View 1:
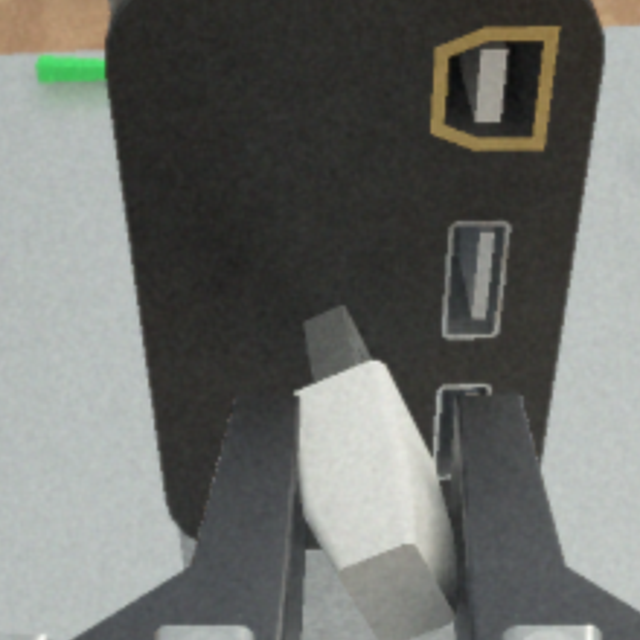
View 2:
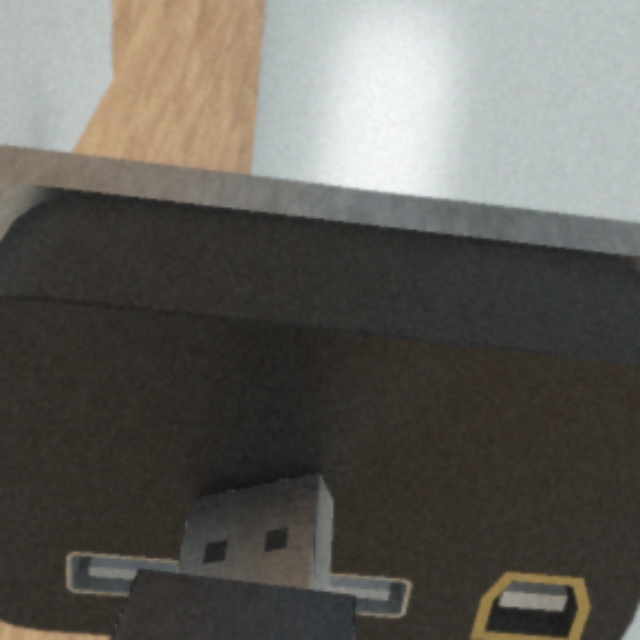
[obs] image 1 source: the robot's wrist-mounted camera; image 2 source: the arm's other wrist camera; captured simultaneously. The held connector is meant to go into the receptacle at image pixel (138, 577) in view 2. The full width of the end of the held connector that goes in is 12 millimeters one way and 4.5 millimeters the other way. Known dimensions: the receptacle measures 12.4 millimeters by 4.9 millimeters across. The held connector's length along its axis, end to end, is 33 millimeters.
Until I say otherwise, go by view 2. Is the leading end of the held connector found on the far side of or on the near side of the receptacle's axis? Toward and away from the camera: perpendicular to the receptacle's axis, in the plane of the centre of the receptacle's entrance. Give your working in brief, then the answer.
View 2: leading end at (262, 499), receptacle at (138, 577)
View 1: leading end at (346, 357), receptacle at (460, 433)
Let g be the gap along the axis, d the offset away from view 2's camera, and s the offset to the right in view 2
s ≈ 9.4 mm
In view 2 it looks -7.5 mm out along the axis: 0.83 g + 0.56 d - 0.03 s = -7.5
In view 1 it looks -9.8 mm across the axis (right is positive): 0.95 d + 0.3 s = -9.8
Solving: g = 0.3 mm, d = -13.3 mm
So: near side
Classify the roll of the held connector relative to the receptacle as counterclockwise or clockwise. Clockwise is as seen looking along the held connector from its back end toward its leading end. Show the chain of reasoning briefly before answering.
Across its leading end, its midline runs from (198, 512) to (327, 486)
Matched to the receptacle, that would run from (194, 495) to (329, 503)
So it's rolled about 23° counterclockwise
So: counterclockwise
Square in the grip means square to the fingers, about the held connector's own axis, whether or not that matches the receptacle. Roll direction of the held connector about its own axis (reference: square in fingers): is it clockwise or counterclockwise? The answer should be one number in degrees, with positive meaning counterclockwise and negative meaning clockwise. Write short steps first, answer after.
Across its leading end, its midline runs from (198, 512) to (327, 486)
Square in the fingers, that would run from (194, 496) to (329, 502)
So it's rolled about 22° counterclockwise
So: 22
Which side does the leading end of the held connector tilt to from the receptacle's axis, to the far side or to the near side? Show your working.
Leading end at (262, 499)
10 mm back along its center line: (248, 613)
If it were straight, that would be at (244, 608)
The difference has a component of 5.4 px to the far side
At about 8.26 px/mm, that's 5.4 / 8.26 = 0.7 mm
Its back end leans asin(0.7 / 10) = 4° that way, so its leading end points to the near side
So: near side
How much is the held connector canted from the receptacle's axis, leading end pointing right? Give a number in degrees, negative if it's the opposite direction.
-3
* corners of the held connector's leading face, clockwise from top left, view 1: (301, 321), (343, 303), (388, 392), (348, 409)
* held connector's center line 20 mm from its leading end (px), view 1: (374, 488)
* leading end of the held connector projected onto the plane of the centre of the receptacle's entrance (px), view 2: (263, 496)
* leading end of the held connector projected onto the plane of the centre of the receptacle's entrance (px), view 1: (346, 355)
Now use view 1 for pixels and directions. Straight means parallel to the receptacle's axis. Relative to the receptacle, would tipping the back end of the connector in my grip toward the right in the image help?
No
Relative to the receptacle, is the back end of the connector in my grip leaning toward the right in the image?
Yes
